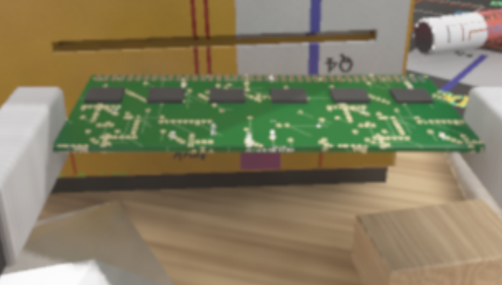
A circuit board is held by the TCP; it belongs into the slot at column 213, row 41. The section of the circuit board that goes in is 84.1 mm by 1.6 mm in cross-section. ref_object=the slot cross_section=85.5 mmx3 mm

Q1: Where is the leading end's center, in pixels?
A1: [258, 77]
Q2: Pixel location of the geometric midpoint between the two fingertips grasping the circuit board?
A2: [264, 120]
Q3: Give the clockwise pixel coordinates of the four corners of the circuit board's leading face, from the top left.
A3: [99, 74], [418, 74], [417, 80], [100, 80]
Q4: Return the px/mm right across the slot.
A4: 3.8
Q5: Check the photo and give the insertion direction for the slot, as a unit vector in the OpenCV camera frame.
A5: [0.00, -0.43, 0.90]
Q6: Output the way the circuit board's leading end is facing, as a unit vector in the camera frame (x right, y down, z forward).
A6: [0.00, -0.44, 0.90]
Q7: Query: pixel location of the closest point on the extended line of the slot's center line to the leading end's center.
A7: [212, 55]
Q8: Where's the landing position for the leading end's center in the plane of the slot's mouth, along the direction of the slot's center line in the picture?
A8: [256, 62]
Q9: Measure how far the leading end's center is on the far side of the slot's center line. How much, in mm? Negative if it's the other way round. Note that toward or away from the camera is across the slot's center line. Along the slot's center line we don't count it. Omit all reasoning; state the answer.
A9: +7
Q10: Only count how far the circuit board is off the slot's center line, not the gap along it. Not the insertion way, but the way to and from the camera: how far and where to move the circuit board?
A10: 7 mm closer to the camera
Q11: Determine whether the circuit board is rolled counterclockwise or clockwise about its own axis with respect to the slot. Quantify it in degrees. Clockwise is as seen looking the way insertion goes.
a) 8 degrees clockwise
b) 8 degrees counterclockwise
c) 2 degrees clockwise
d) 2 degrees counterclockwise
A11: c
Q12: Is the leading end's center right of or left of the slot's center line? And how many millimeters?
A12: 11 mm right
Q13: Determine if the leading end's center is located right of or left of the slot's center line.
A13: right
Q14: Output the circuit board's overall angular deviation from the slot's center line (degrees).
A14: 0
